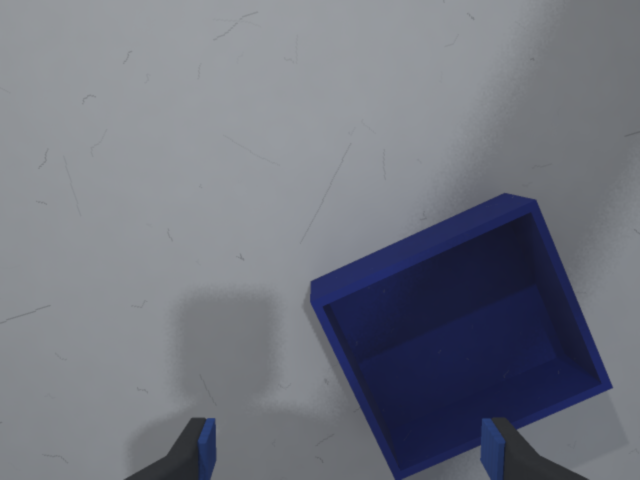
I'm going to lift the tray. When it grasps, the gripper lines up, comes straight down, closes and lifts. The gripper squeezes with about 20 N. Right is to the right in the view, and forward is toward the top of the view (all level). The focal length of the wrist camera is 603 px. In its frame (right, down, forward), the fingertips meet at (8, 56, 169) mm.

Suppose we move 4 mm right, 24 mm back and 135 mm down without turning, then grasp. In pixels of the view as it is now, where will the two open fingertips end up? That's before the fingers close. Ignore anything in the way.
(267, 357) and (413, 358)

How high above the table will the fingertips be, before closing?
5 mm

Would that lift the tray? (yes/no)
yes

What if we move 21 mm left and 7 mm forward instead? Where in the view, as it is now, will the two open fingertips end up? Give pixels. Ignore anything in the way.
(140, 414) and (407, 414)

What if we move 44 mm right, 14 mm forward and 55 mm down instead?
(358, 332) and (559, 333)

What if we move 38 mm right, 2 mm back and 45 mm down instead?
(344, 384) and (553, 384)

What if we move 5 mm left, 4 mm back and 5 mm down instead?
(201, 441) and (457, 441)

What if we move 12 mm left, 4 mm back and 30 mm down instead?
(193, 408) and (418, 408)

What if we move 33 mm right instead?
(334, 438) and (597, 438)

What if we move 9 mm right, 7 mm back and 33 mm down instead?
(258, 412) and (478, 412)

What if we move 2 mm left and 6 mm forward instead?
(210, 417) and (476, 417)
